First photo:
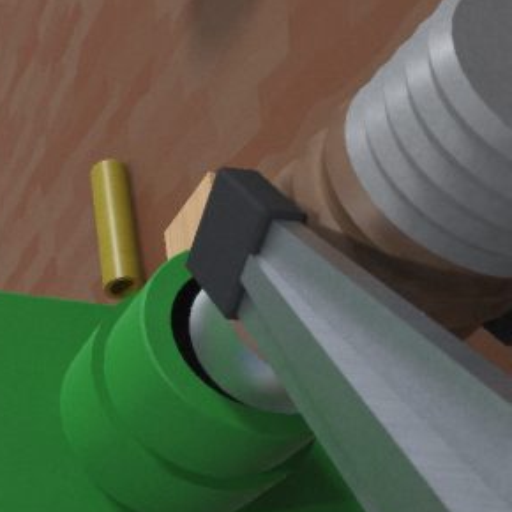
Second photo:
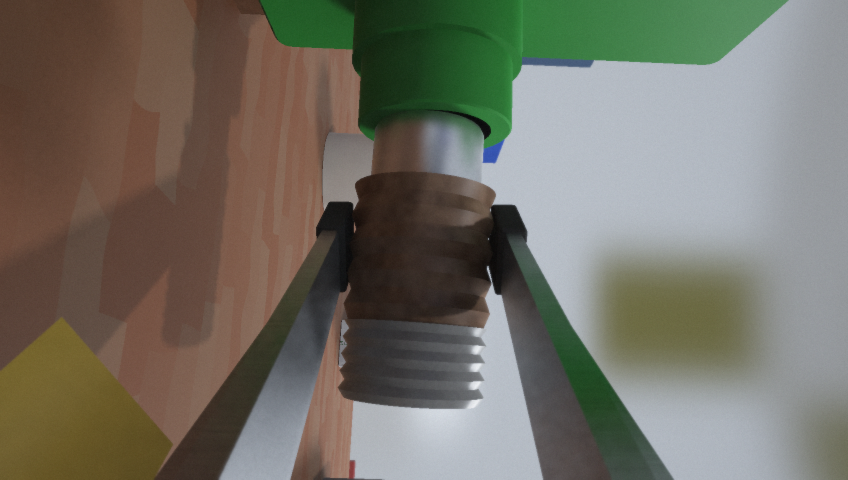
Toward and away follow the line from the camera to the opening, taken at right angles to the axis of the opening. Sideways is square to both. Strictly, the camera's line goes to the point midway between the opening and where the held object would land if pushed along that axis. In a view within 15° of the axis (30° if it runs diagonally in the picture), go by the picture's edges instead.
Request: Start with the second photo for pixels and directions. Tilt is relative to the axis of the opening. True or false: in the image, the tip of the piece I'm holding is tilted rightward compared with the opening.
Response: True

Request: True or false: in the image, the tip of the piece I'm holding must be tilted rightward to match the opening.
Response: False

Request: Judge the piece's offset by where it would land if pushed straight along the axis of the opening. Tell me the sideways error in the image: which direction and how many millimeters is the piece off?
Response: Left, 1.0 mm

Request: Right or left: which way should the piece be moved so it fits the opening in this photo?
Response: right

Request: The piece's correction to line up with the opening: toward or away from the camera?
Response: Away

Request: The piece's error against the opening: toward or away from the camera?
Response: Toward

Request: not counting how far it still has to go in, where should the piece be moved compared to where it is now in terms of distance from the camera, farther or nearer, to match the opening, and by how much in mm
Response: farther, 1.7 mm
